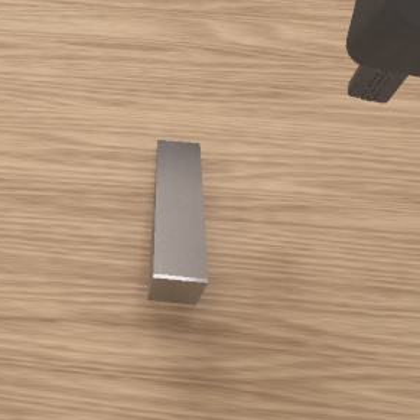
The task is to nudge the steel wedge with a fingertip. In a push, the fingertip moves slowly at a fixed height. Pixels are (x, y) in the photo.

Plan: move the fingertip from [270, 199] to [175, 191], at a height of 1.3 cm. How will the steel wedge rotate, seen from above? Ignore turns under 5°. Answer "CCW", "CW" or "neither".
CCW
